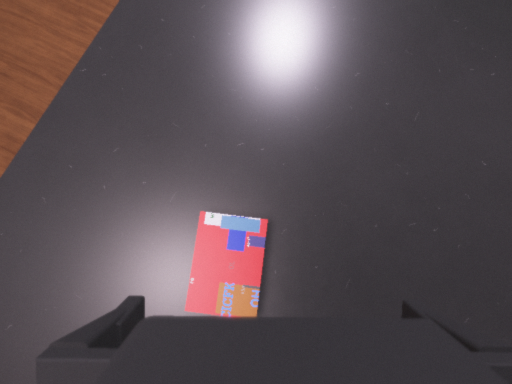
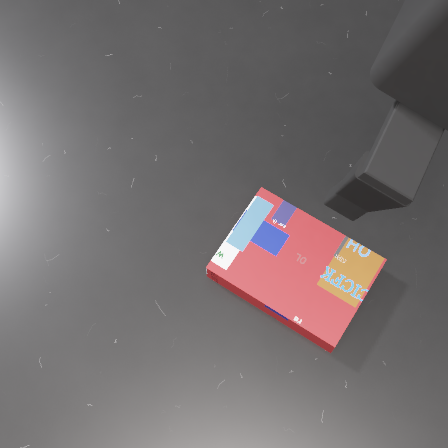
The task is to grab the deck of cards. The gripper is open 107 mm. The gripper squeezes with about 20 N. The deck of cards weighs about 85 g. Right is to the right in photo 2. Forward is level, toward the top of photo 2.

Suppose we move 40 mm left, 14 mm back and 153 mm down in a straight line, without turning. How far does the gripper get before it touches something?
All the way
